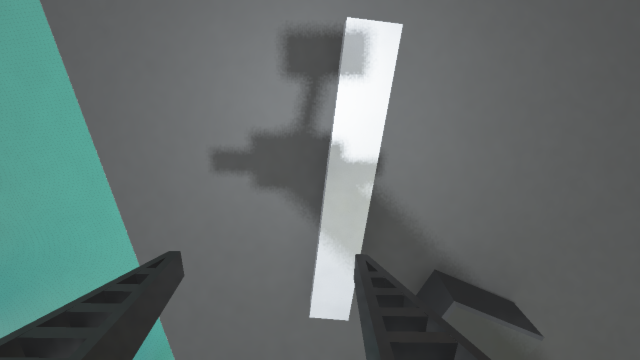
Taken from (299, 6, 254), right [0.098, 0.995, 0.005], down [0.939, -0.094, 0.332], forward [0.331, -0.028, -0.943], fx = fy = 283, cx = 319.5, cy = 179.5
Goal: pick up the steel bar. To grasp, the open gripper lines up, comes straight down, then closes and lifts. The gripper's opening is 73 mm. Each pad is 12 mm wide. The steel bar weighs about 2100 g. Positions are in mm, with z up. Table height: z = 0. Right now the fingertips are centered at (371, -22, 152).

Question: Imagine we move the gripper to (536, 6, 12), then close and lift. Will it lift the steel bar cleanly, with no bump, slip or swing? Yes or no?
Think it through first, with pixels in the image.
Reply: Open fingertips: (306, 310) and (373, 311)
Their height above the table: 12 mm
Way in: clear.
The fingers overlap it by 11 mm from their tips.
Width at the pads: 40 mm
Once gripped, the pads press on it head-on.
Weight: about 2100 g
Center of mass: (346, 192), 137 mm horizontally from the middle of where it's gripped
That's more twist than the pads can resist.
Answer: No

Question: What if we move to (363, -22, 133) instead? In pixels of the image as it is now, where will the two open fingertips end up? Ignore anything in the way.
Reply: (196, 223) and (348, 226)

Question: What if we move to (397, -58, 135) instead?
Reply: (143, 290) and (285, 292)
